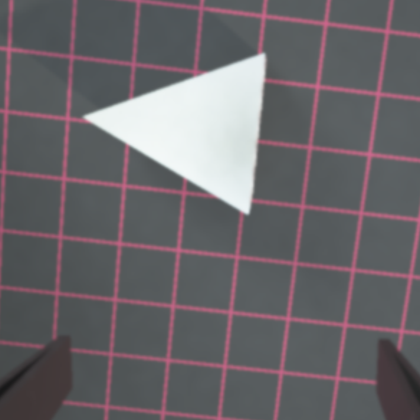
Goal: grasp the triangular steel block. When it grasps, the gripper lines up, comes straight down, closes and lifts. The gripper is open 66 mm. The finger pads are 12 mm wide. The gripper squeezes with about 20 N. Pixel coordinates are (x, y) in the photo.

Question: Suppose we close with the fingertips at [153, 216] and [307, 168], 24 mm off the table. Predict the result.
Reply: It slips out of the fingers as they lift.
